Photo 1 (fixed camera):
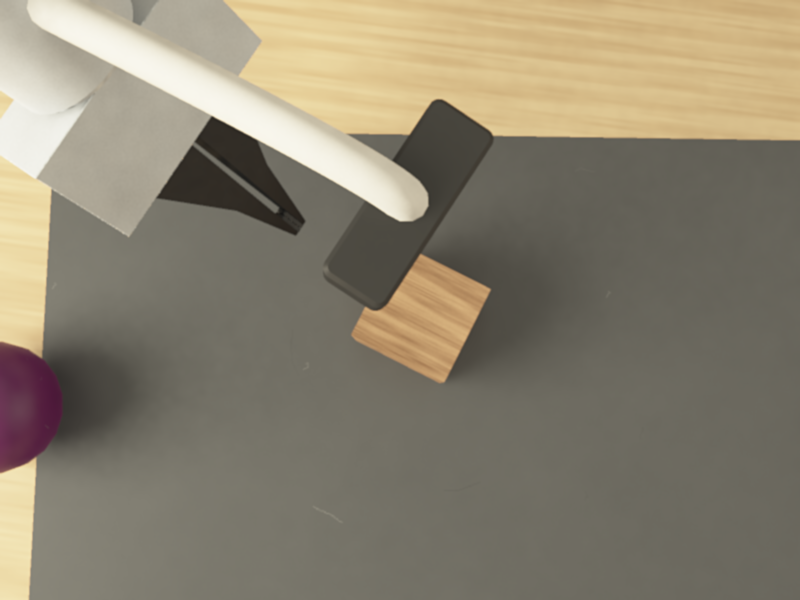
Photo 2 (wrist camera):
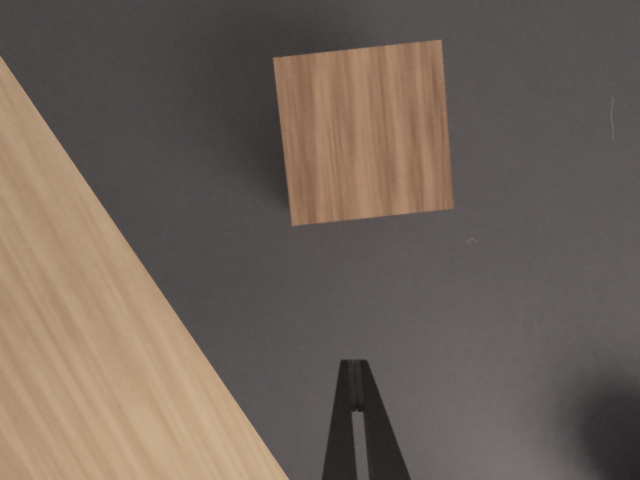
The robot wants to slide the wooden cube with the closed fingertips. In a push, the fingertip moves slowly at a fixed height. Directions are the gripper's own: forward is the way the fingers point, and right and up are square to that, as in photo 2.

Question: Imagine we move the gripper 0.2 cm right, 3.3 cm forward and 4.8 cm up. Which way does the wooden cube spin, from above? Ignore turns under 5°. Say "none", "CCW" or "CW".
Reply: none

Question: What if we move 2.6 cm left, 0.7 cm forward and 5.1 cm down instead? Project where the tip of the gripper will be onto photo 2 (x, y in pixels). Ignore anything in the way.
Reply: (282, 417)

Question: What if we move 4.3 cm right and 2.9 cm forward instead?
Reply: (460, 294)

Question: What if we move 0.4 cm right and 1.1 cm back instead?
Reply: (369, 396)

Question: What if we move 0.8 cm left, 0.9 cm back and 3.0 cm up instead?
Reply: (332, 329)

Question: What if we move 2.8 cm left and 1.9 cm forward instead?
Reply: (271, 317)

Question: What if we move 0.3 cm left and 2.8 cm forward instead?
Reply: (339, 297)

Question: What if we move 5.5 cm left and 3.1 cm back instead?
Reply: (149, 472)
